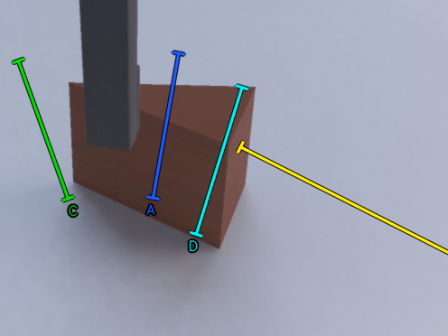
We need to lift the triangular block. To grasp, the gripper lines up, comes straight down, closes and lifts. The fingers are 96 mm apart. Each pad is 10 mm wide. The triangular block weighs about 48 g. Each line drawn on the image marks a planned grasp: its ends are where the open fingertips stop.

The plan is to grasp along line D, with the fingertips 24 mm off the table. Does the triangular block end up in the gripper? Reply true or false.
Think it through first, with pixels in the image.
Open fingertips: [196, 234] and [242, 87]
Way in: clear.
The fingers overlap it by 18 mm from their tips.
Width at the pads: 38 mm
Once gripped, the pads press on it about 20° from head-on.
Weight: about 48 g
Center of mass: [180, 155], 15 mm horizontally from the middle of where it's gripped
The pads can hold that.
Answer: true
